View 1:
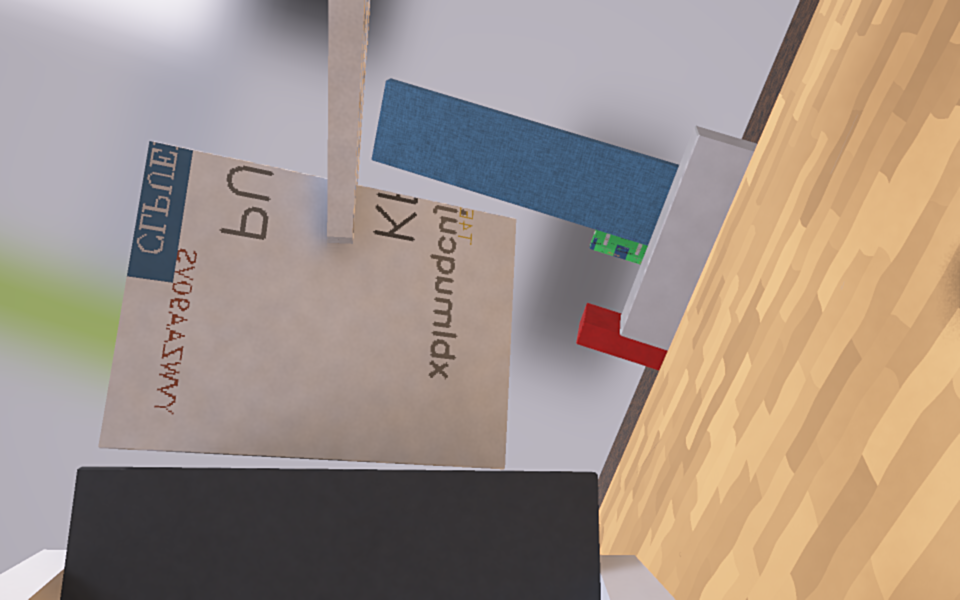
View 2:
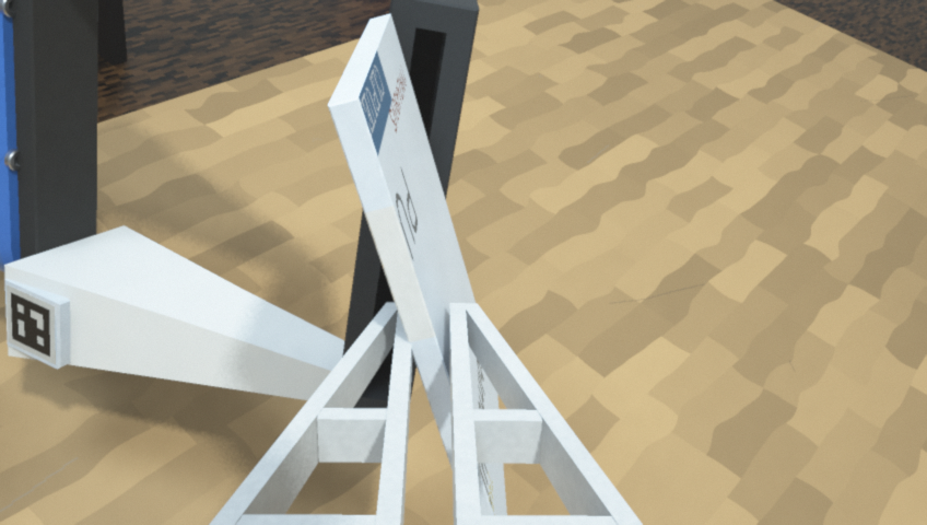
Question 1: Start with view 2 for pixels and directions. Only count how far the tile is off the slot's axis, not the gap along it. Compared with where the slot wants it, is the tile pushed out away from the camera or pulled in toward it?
Pulled in
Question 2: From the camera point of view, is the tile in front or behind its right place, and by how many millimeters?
In front, 4 mm
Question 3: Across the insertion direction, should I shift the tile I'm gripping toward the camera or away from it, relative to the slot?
I should shift it away from the camera.
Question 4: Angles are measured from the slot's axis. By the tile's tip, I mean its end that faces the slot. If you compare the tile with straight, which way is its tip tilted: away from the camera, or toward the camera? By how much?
Toward the camera, 2 degrees
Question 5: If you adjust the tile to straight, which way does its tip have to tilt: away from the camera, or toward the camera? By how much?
Away from the camera, 2 degrees
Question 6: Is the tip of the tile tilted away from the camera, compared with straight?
No
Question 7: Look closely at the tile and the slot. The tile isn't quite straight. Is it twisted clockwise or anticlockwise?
anticlockwise
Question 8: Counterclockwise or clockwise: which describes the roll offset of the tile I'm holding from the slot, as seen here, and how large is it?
Counterclockwise, 25°.
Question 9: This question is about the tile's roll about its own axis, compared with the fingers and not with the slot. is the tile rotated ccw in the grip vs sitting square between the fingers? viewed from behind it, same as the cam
yes
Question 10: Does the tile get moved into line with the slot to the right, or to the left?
left
